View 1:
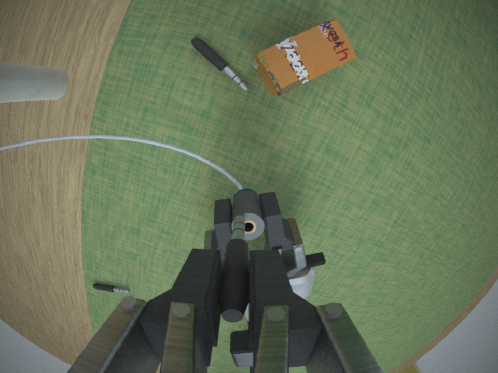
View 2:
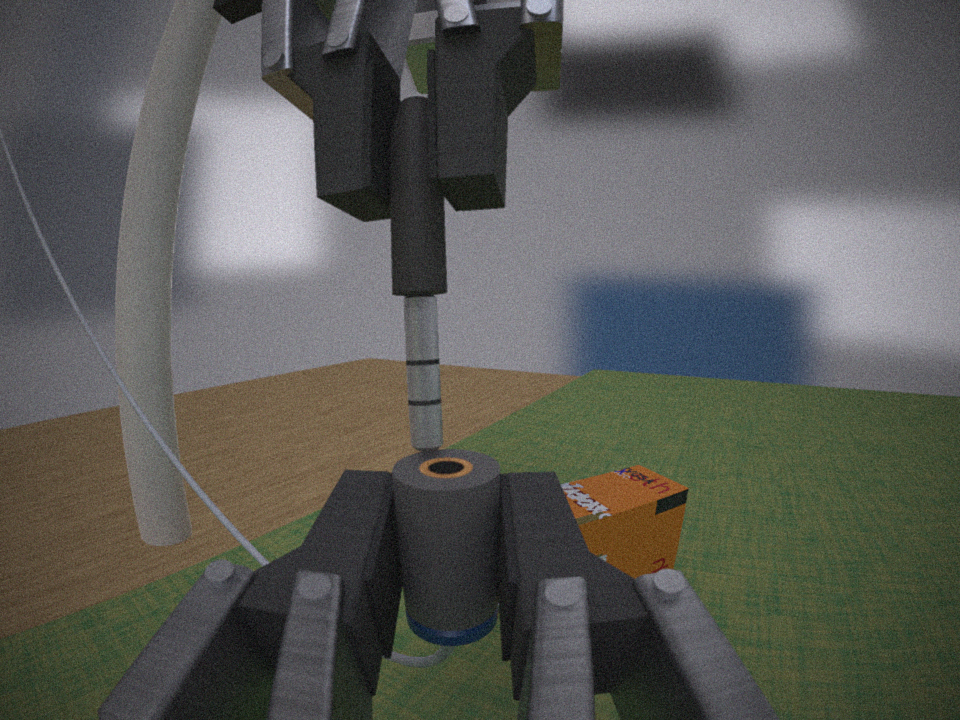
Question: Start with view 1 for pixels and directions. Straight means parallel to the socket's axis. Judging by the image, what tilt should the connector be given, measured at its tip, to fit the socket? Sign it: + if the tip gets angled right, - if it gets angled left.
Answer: -2°

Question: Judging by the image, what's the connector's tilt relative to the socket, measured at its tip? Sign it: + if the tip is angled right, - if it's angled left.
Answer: 2°

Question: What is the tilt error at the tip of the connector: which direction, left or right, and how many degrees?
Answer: Right, 2°

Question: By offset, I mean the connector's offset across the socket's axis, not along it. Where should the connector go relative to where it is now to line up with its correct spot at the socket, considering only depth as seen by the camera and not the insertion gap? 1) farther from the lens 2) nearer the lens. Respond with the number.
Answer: 1

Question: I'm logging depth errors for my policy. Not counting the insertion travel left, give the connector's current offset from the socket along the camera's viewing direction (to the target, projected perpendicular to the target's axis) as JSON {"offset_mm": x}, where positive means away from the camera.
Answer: {"offset_mm": -6.4}

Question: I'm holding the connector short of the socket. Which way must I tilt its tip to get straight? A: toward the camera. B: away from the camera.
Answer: A

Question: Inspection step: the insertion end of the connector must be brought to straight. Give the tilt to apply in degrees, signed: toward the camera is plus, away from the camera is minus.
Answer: 5°

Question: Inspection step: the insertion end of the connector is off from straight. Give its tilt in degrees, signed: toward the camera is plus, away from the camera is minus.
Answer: -5°

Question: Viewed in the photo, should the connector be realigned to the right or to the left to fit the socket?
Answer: Right

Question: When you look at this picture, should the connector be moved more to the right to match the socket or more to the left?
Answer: right

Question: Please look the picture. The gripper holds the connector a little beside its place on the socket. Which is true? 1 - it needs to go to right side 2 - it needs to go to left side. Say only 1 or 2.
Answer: 1
